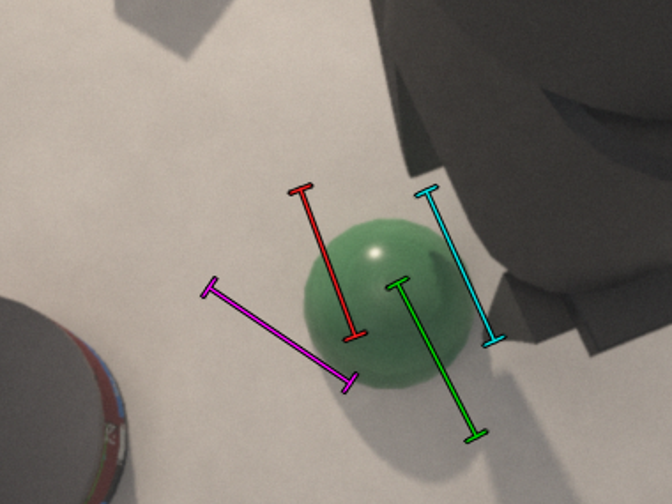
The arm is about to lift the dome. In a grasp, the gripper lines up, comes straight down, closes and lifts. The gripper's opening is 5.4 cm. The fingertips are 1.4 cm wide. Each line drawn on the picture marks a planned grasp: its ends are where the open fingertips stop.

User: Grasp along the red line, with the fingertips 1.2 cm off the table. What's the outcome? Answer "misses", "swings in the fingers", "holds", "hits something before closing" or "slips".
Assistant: hits something before closing
